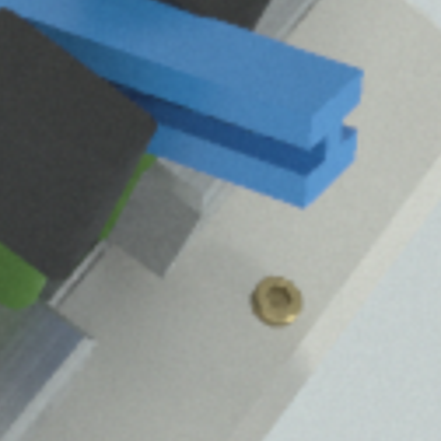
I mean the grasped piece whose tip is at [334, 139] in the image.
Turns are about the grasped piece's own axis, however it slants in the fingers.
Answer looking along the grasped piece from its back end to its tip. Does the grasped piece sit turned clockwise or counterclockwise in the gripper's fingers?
counterclockwise
